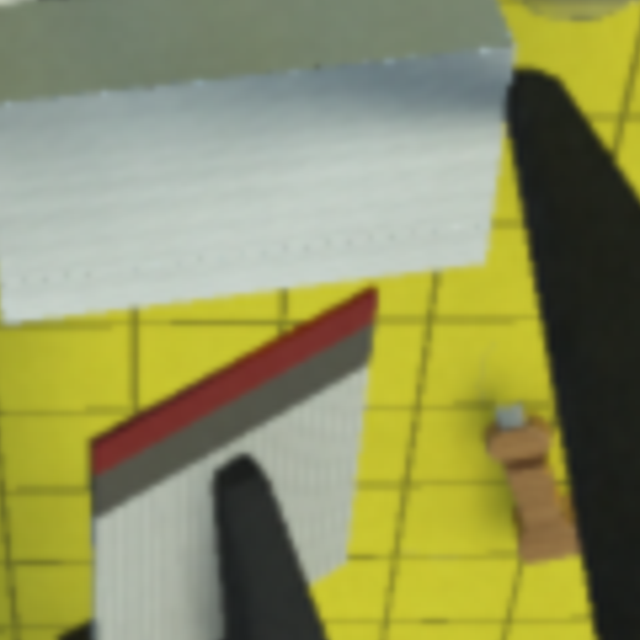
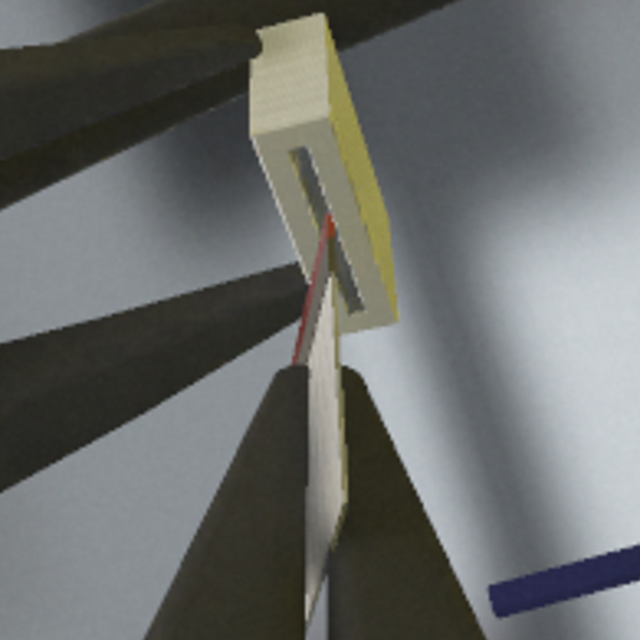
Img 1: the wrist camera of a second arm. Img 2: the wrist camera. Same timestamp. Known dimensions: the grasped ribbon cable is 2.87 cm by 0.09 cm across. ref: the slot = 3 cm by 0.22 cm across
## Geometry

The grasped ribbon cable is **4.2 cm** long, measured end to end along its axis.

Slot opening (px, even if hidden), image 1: (236, 246)
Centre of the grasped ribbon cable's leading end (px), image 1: (239, 362)
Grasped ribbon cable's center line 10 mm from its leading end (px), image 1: (235, 435)
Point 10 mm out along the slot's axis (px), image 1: (234, 325)
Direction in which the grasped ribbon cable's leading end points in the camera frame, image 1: [0.02, -0.76, -0.65]
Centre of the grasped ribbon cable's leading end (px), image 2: (309, 298)
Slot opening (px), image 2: (329, 236)
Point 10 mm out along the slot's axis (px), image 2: (332, 287)
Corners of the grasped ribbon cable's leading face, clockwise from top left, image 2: (325, 215), (333, 216), (296, 372), (289, 371)
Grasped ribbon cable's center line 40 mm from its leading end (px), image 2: (319, 570)
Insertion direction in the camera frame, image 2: [-0.02, -0.69, 0.73]
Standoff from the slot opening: 11.0 mm
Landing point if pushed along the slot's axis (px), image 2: (308, 242)
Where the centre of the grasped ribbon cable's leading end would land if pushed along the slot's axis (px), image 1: (241, 275)

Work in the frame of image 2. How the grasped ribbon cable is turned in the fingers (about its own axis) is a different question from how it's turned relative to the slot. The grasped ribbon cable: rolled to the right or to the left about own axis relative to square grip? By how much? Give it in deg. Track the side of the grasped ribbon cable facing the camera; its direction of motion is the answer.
Right, 8°

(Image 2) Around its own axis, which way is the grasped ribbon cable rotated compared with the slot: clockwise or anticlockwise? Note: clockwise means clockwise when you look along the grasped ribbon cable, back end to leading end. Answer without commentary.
Clockwise

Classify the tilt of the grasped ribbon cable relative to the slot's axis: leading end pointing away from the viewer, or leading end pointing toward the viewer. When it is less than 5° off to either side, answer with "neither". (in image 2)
neither

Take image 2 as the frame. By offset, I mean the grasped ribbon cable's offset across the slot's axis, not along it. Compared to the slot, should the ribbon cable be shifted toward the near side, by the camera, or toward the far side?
Toward the near side, 0.8 mm.

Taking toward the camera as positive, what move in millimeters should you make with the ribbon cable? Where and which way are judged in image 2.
0.8 mm

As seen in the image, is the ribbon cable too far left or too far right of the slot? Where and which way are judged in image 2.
Too far left

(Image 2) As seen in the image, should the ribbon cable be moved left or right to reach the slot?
Right

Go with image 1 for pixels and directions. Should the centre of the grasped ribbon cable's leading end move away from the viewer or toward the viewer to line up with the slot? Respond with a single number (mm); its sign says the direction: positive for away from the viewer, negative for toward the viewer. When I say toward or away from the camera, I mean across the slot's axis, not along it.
3.0

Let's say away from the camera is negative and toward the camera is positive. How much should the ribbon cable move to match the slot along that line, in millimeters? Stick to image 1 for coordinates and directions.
-3.0 mm
